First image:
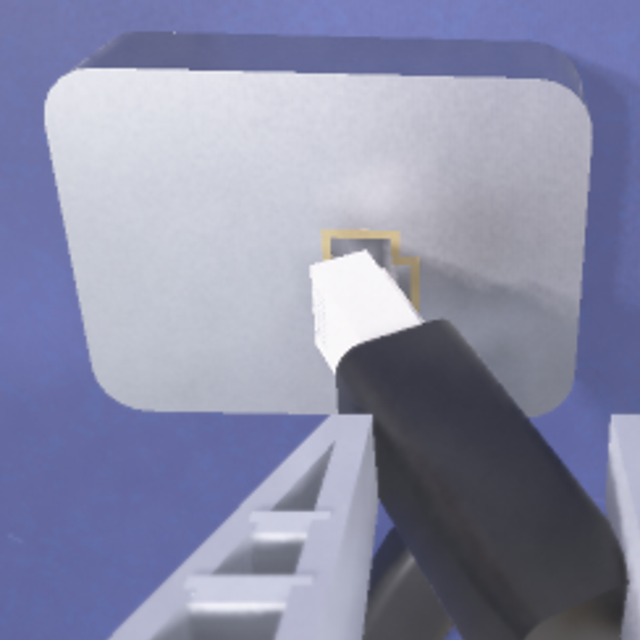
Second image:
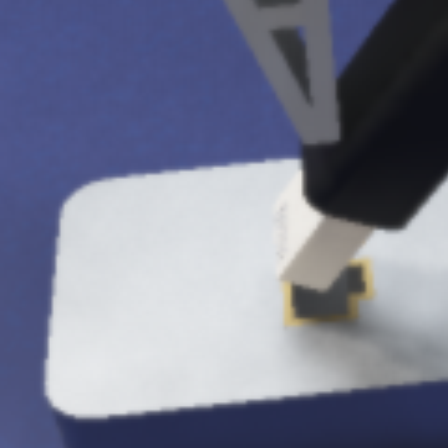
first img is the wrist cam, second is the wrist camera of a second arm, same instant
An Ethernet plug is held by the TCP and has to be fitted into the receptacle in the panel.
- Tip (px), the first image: (339, 297)
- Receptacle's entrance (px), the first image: (362, 284)
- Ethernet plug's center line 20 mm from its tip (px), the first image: (416, 408)
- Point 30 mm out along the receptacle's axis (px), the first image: (327, 427)
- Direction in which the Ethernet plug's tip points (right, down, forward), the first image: [-0.49, -0.59, 0.64]
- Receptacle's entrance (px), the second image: (319, 283)
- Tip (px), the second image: (298, 248)
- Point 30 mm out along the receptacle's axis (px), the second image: (296, 92)
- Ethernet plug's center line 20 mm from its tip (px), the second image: (371, 153)
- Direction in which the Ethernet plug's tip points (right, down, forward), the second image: [-0.54, 0.48, 0.69]
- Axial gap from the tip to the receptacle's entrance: 5.3 mm
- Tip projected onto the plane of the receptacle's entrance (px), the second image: (302, 279)
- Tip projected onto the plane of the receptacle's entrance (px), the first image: (345, 276)
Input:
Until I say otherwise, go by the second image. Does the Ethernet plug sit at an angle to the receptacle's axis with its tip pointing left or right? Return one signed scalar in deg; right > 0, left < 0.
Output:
-29
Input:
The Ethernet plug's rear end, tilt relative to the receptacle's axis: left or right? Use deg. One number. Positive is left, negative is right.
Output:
-29
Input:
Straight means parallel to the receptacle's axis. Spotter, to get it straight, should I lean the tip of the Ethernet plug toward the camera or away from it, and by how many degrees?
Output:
Toward the camera, 14°
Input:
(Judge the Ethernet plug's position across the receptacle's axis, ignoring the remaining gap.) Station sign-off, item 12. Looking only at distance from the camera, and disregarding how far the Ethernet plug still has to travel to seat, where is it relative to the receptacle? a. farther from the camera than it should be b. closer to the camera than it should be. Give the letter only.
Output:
a
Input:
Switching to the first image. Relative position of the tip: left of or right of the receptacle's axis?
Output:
Left
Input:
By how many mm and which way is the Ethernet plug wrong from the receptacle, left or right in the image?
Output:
2.2 mm left
